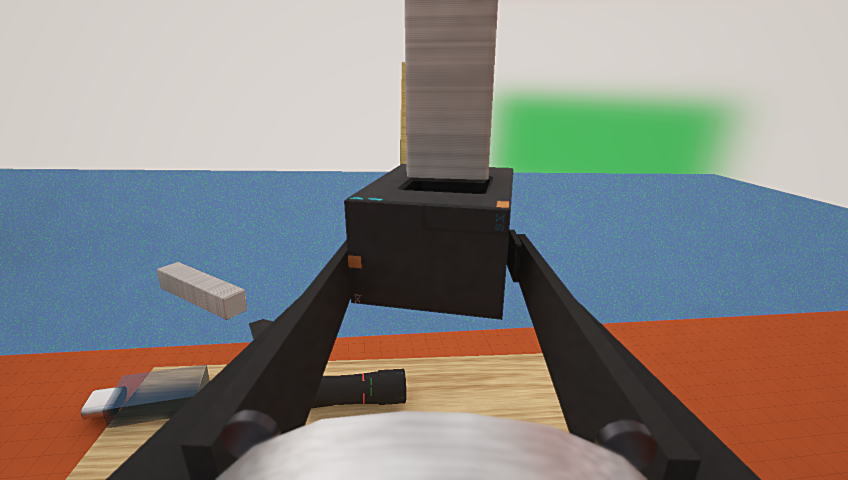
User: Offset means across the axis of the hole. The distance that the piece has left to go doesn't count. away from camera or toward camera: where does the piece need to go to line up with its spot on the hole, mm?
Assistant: toward camera, 5.4 mm
